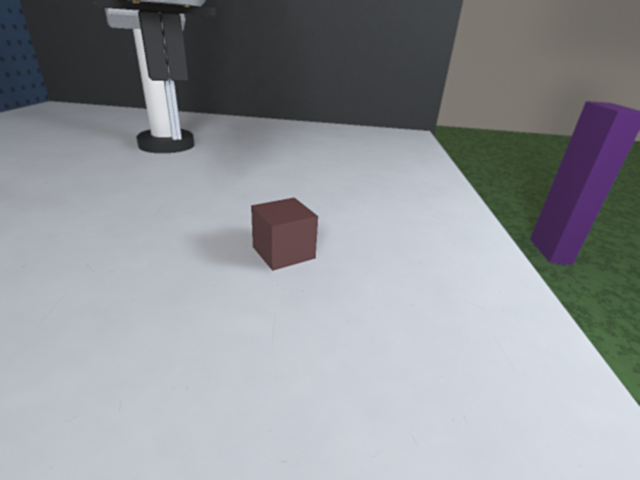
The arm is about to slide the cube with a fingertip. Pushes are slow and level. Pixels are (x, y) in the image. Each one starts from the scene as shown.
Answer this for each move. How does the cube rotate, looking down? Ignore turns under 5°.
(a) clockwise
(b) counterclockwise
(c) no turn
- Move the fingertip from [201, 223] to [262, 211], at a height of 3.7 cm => a
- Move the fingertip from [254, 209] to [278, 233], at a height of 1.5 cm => c
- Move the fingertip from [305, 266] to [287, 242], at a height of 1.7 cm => c
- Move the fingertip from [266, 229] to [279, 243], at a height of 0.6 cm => c
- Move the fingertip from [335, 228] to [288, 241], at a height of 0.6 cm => b
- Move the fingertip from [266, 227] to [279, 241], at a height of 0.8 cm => c
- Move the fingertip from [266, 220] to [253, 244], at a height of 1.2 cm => b
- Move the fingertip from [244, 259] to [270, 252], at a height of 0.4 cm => c
